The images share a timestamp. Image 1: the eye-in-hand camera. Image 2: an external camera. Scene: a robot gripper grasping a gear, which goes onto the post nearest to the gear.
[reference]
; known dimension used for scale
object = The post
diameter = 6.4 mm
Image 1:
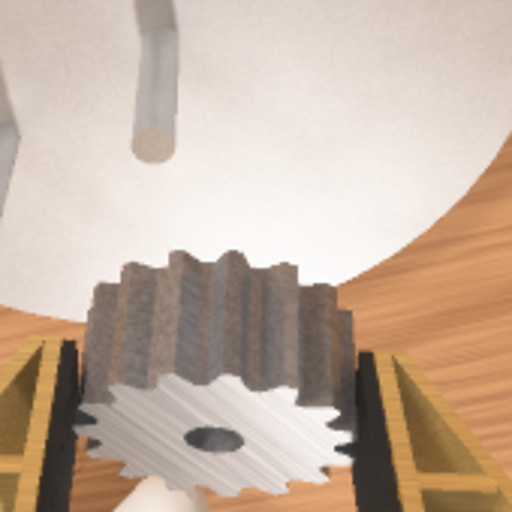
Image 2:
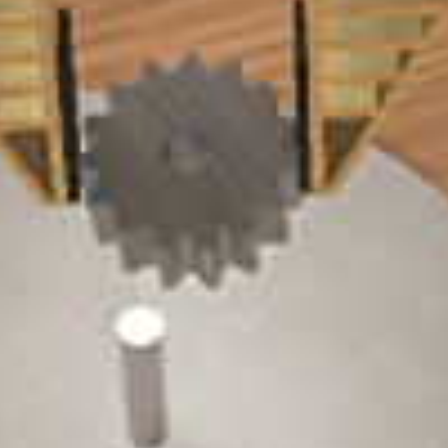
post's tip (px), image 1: (153, 146)
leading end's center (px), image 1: (219, 319)
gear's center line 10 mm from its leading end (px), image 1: (215, 405)
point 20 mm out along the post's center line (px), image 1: (146, 248)
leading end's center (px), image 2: (194, 191)
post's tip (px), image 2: (140, 326)
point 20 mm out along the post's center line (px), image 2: (134, 239)
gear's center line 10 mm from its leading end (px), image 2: (189, 161)
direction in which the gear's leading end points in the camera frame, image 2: [0.00, 0.43, 0.90]
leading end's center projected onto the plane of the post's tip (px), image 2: (201, 326)
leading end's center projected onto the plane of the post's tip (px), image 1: (217, 151)
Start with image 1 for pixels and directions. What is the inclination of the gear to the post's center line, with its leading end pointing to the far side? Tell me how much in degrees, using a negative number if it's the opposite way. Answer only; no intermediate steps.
-16
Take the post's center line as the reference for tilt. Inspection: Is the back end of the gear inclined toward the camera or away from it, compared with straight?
The back end is inclined 16° away from the camera.
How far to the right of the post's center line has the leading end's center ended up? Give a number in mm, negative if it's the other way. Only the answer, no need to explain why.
9.2
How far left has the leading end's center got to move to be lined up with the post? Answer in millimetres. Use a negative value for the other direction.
9.2
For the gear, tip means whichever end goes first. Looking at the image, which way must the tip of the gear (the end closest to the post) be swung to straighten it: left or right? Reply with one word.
left
